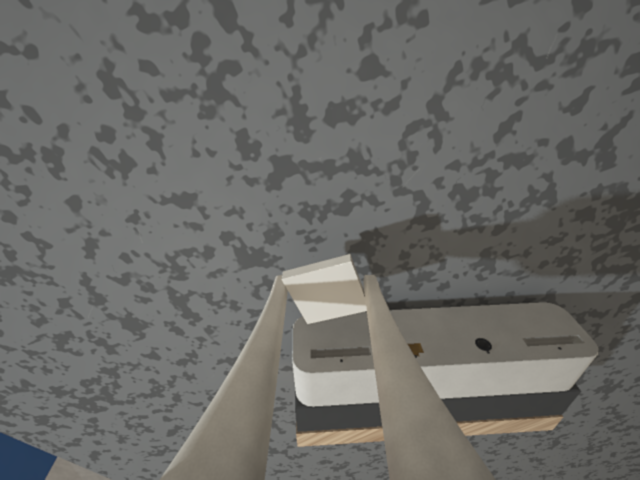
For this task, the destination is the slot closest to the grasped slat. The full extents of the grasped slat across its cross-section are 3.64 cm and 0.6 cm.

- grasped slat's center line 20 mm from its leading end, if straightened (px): [338, 287]
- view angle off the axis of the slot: 36°
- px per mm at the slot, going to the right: 1.6
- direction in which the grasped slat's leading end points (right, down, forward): [0.33, 0.75, 0.57]
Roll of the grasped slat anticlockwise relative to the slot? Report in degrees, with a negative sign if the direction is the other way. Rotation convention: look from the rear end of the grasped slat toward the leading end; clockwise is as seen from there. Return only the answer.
-4
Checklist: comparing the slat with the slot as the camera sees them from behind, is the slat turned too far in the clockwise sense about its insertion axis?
Yes
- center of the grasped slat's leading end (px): [337, 313]
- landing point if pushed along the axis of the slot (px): [337, 346]
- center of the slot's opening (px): [340, 352]
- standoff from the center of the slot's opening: 30.5 mm
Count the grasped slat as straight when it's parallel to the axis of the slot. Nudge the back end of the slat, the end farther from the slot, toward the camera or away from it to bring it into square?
Away from it
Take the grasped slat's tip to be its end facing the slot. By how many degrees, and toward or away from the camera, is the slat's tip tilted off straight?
3 degrees, away from the camera.
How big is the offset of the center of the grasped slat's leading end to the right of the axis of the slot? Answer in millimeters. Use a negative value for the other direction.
-2.2
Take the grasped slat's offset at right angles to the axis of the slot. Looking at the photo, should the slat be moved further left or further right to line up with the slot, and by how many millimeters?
Further right, 2.2 mm
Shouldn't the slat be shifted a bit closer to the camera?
Yes
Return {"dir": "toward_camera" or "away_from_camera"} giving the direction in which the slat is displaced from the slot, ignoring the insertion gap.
{"dir": "away_from_camera"}
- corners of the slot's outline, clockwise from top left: [310, 349], [369, 346], [371, 355], [310, 358]
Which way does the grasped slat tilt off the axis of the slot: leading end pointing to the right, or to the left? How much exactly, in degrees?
18° right
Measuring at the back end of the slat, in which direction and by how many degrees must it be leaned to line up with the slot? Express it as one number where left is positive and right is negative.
-18°
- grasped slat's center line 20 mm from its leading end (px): [326, 289]
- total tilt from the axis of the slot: 19°
